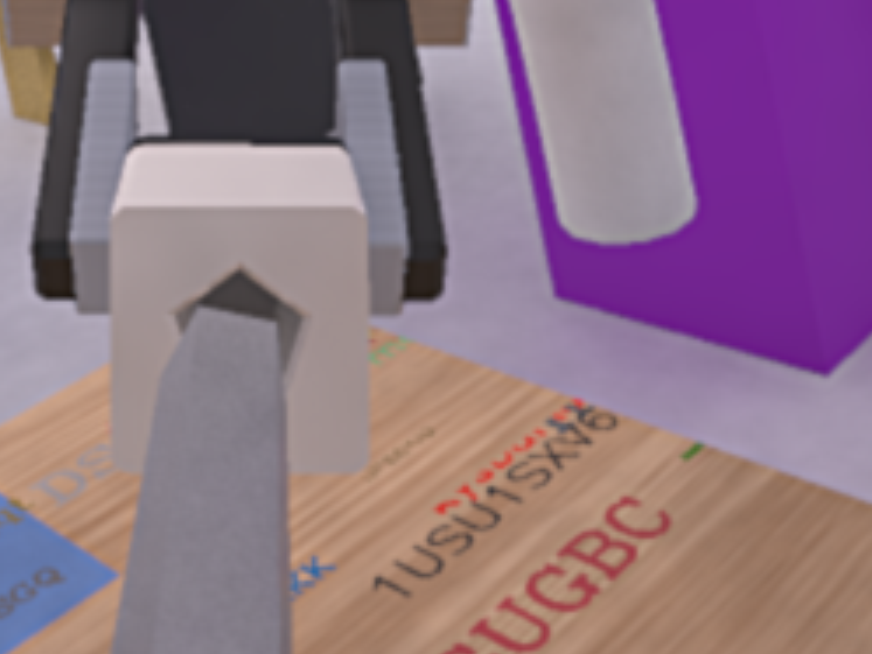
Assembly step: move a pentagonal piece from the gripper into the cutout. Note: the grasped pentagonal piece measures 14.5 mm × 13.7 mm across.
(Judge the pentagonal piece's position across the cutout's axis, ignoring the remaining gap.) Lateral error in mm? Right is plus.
-1 mm

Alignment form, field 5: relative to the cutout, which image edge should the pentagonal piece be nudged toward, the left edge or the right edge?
Right edge

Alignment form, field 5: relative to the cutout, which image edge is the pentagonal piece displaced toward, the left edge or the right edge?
Left edge

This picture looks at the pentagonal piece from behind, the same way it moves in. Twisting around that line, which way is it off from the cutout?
Counterclockwise.

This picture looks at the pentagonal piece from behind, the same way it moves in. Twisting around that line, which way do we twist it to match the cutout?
Clockwise.

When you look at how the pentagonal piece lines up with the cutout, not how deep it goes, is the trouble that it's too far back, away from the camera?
No

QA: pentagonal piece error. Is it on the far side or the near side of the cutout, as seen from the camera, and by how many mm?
Near side, 2 mm

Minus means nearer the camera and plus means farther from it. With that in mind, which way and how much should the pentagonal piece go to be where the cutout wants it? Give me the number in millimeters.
+2 mm
